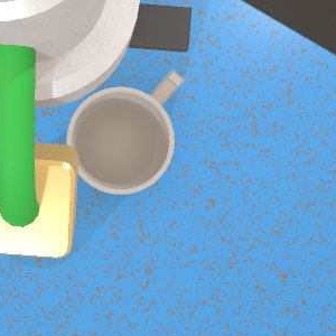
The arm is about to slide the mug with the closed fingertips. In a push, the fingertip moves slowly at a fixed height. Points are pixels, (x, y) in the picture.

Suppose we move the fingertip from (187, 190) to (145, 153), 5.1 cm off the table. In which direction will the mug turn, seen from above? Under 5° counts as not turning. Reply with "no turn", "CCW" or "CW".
no turn
